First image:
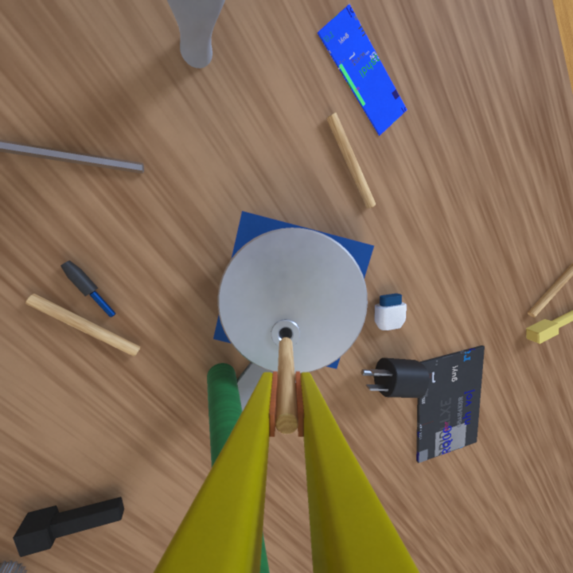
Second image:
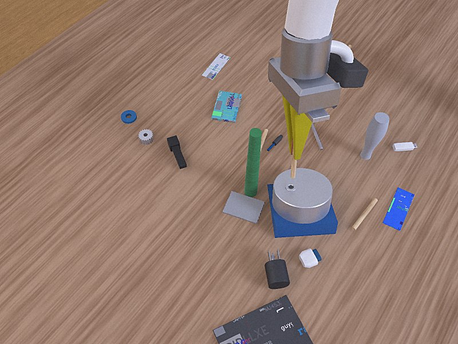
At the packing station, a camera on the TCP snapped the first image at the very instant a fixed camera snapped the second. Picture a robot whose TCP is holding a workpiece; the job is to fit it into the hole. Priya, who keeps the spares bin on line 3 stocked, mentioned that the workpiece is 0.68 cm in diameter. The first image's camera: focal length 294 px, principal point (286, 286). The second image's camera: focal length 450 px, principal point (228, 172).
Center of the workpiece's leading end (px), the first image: (285, 343)
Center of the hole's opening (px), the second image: (290, 186)
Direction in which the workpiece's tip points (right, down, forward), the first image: [-0.01, -0.17, 0.98]
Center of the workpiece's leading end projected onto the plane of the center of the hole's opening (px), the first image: (285, 332)
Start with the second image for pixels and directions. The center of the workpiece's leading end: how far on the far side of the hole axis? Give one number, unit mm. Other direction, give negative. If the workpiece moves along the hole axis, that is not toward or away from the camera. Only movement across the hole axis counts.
0.5
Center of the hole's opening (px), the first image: (285, 334)
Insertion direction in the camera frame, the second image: [0.02, 0.76, 0.65]
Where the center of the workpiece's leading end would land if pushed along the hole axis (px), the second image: (291, 186)
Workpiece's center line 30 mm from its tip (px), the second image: (294, 160)
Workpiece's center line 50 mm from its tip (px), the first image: (286, 397)
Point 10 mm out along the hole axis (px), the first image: (285, 340)
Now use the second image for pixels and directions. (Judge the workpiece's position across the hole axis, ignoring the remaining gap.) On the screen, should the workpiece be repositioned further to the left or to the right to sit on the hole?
It should be repositioned further to the left.
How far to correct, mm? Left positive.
1.2 mm
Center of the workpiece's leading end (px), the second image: (292, 177)
